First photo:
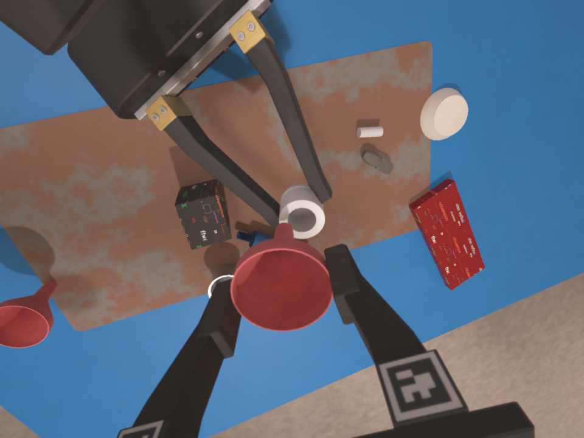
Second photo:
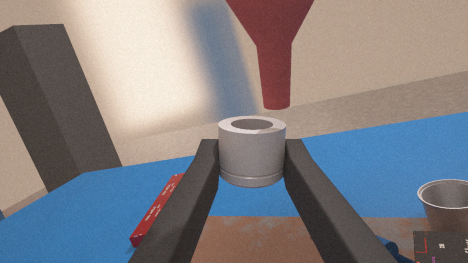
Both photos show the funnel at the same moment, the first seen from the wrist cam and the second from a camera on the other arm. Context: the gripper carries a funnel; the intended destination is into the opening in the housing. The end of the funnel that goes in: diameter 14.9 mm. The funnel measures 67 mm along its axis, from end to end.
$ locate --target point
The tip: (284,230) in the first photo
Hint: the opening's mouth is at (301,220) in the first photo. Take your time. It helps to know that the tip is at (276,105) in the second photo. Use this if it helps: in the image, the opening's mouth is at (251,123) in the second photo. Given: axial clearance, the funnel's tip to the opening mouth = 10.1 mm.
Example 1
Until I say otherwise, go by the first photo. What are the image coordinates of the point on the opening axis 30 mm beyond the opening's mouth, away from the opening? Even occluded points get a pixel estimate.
(302,246)
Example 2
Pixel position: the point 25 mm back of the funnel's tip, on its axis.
(283,248)
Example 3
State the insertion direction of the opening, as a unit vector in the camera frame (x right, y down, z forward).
[0.01, -0.53, 0.85]
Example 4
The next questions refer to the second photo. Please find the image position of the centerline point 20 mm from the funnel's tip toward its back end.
(274,61)
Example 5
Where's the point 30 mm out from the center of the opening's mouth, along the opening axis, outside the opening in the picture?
(253,60)
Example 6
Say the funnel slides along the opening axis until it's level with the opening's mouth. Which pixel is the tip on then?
(275,127)
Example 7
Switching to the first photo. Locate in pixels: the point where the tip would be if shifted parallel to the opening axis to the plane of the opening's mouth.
(284,222)
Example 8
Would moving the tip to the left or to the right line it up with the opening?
right
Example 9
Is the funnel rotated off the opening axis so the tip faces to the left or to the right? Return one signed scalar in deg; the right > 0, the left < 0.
-1
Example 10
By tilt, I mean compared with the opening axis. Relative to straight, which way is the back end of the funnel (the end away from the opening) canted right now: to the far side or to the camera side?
Camera side
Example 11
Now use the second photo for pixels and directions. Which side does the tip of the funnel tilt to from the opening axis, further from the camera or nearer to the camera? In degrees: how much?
6° further
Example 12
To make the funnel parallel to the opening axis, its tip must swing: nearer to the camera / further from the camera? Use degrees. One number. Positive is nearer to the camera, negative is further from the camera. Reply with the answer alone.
6
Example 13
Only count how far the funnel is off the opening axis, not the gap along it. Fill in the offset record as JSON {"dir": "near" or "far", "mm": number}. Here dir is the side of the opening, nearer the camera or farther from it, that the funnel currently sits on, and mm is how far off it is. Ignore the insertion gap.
{"dir": "near", "mm": 4.7}
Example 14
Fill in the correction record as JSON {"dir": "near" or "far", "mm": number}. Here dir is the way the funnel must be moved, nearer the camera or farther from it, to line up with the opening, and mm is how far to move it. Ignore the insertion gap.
{"dir": "far", "mm": 4.7}
